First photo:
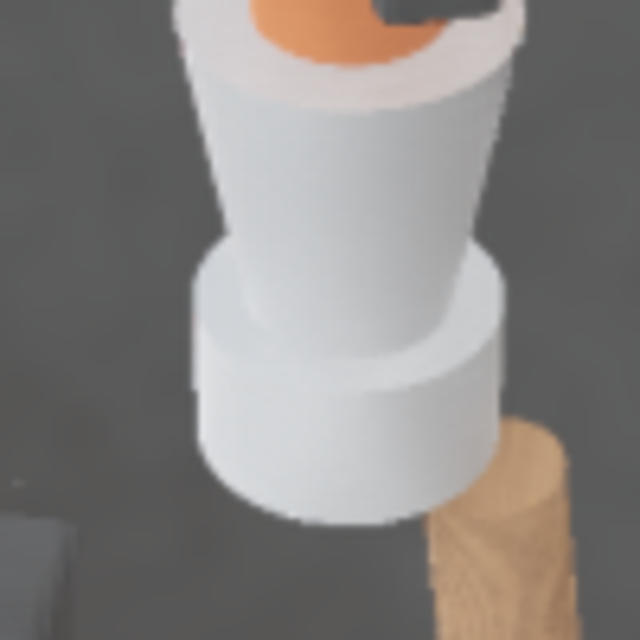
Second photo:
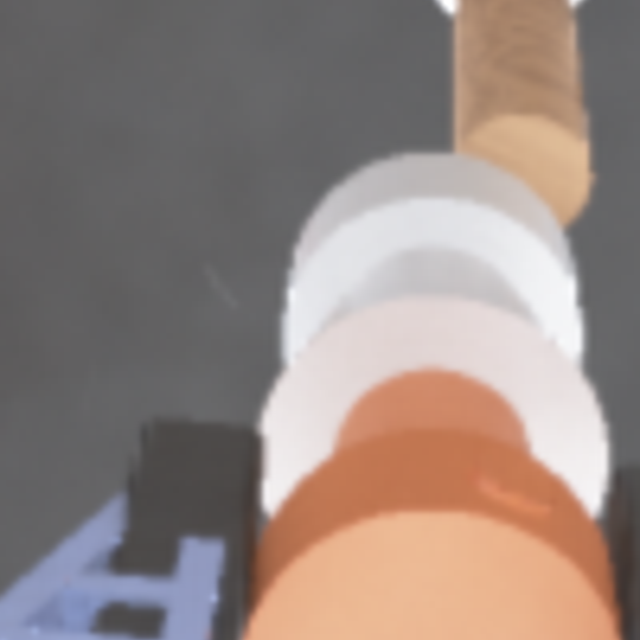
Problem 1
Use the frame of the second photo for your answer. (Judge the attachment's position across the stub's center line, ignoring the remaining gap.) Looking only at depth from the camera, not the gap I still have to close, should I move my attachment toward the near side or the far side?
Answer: Toward the near side.
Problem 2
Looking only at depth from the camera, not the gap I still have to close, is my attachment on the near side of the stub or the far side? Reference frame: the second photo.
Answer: It's on the far side.
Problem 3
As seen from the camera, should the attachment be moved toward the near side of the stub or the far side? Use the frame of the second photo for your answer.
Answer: near
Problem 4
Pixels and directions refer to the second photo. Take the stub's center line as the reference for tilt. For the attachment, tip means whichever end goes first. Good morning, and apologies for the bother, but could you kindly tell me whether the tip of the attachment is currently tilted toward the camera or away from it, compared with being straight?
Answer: Away
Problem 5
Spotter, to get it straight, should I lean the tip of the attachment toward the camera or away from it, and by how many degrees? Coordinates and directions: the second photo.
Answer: Toward the camera, 6°
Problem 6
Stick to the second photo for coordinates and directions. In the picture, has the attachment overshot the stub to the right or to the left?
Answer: It has overshot to the left.
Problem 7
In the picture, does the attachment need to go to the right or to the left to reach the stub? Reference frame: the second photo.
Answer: It needs to go to the right.
